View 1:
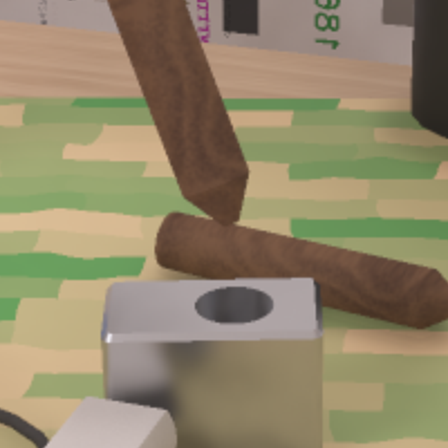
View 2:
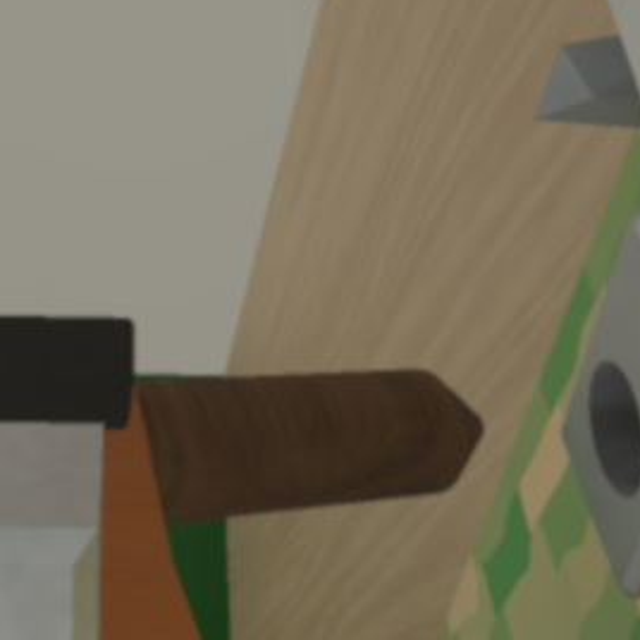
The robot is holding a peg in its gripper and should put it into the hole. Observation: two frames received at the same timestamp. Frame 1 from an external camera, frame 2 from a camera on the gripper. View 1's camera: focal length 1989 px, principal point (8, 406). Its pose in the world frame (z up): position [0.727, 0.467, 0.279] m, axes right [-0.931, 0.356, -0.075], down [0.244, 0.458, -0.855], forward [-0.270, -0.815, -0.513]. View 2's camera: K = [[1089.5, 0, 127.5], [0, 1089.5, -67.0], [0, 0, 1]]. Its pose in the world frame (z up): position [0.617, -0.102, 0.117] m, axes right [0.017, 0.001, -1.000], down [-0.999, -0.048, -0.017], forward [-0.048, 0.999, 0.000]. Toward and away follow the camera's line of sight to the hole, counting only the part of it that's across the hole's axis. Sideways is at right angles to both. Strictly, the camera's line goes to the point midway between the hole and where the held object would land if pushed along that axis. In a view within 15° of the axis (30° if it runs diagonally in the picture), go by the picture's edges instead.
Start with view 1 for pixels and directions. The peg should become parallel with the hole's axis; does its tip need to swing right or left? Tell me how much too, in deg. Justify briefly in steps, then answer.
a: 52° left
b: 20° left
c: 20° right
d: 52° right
Tip at (231, 223)
50 mm back along its center line: (158, 32)
If it were straight, that would be at (227, 31)
The difference has a component of 71.0 px left
At about 4.21 px/mm, that's 71.0 / 4.21 = 16.9 mm
Its tail end leans asin(16.9 / 50) = 20° that way, so its tip points right
=> b

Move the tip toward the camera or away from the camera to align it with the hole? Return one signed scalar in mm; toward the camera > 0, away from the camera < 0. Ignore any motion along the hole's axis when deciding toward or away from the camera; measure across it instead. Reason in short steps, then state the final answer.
View 1: tip at (231, 223), hole at (234, 305)
View 2: tip at (474, 426), hole at (615, 427)
Let g be the gap along the axis, d the offset away from view 1's camera, and s the offset to the right in view 1
s ≈ -0.3 mm
In view 1 it looks 20.0 mm out along the axis: 0.88 g + 0.47 d = 20.0
In view 2 it looks 0.2 mm across the axis (down is positive): 0.8 d + 0.61 s = 0.2
Solving: g = 22.5 mm, d = 0.5 mm
=> 0.5

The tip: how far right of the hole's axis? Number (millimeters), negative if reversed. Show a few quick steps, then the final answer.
Tip at (231, 223), hole at (234, 305)
Gap along the axis ≈ 22.5 mm
Pushed straight in, it lands at (233, 304)
Its miss has a component of 1.2 px left
Scale that way ≈ 3.99 px/mm
Offset = 1.2 / 3.99 = 0.3 mm
=> -0.3

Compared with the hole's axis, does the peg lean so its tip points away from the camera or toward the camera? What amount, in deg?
21° toward
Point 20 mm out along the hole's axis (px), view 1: (232, 233)
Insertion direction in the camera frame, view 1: [0.08, 0.85, 0.51]
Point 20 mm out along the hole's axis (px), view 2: (489, 425)
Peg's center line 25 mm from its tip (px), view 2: (350, 435)
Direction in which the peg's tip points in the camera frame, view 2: [0.88, 0.15, 0.46]
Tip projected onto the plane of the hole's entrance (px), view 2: (617, 428)
